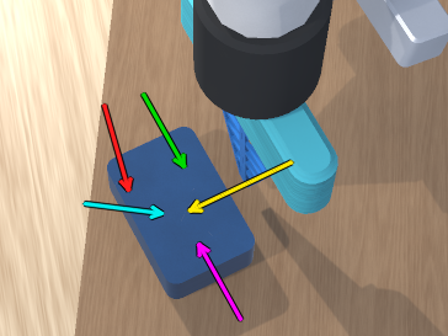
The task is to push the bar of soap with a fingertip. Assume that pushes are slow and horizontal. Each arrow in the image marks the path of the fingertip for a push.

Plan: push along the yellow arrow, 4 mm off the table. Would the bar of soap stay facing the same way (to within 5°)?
Yes
